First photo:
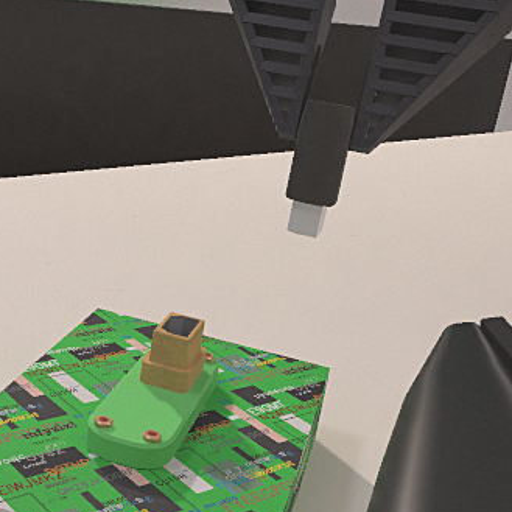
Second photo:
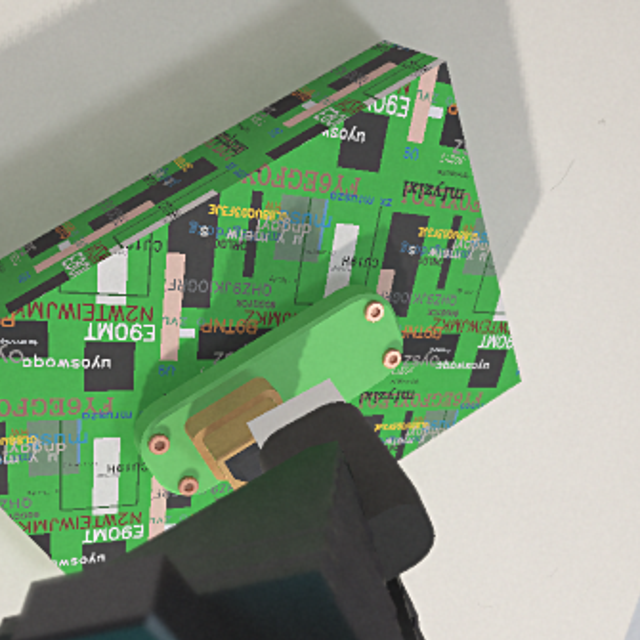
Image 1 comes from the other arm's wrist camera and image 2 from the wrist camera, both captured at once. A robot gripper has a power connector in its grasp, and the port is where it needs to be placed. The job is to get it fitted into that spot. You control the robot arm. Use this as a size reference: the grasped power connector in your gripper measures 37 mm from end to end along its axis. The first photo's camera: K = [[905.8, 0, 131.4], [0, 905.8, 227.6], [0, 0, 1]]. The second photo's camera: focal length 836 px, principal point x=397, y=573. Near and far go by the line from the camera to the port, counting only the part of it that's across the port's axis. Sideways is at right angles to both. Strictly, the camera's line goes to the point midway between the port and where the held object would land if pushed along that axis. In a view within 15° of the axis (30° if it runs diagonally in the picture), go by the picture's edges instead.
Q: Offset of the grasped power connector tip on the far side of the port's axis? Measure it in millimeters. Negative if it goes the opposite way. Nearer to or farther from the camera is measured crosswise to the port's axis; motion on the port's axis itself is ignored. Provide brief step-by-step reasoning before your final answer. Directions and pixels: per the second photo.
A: The second photo: tip at x=297, y=418, port at x=262, y=456
The first photo: tip at x=304, y=231, port at x=179, y=325
Let g be the gap along the axis, d the offset away from the second photo's camera, and s the offset to the right in the second photo
s ≈ 10.0 mm
In the second photo it looks -1.6 mm out along the axis: 0.6 g + 0.8 d - 0.03 s = -1.6
In the first photo it looks 32.5 mm out along the axis: 0.93 g + 0.03 d - 0.37 s = 32.5
Solving: g = 39.9 mm, d = -31.6 mm
=> -31.6
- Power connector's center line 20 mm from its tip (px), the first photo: x=318, y=163
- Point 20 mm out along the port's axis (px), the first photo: x=189, y=265
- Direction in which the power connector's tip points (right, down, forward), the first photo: [-0.17, 0.97, 0.18]
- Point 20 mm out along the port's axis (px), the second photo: x=297, y=502
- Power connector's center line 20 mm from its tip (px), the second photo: x=337, y=484
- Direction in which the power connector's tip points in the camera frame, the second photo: [-0.39, -0.63, 0.67]
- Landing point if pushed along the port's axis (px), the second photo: x=218, y=328
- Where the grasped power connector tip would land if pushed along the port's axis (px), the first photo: x=279, y=357
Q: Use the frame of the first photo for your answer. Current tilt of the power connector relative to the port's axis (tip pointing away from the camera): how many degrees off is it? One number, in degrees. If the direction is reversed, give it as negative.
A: -6
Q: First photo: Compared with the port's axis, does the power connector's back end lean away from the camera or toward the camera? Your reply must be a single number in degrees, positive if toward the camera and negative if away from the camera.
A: -6
